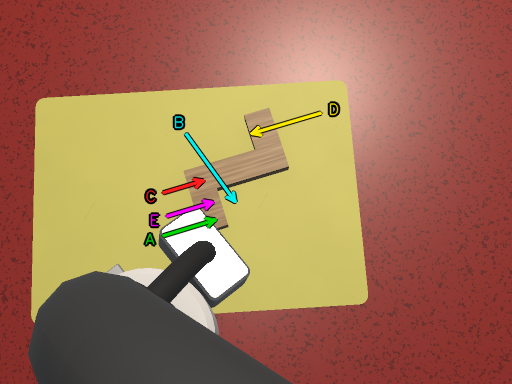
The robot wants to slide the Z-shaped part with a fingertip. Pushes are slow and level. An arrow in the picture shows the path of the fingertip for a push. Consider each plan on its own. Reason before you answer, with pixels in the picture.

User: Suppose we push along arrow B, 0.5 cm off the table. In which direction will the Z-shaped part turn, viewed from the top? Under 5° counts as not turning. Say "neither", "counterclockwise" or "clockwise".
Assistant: Center of mass: (236, 170)
Path: (186, 134) to (234, 201)
Looking along the push, its line passes 1.9 cm right of the center of mass.
Pushing on the right turns it counterclockwise.
Answer: counterclockwise

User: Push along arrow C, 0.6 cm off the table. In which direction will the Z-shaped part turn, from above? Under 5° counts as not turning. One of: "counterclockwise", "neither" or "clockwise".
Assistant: Center of mass: (236, 170)
Path: (163, 192) to (202, 180)
The line of the push goes through the center of mass.
That leaves almost no lever to turn it.
Answer: neither
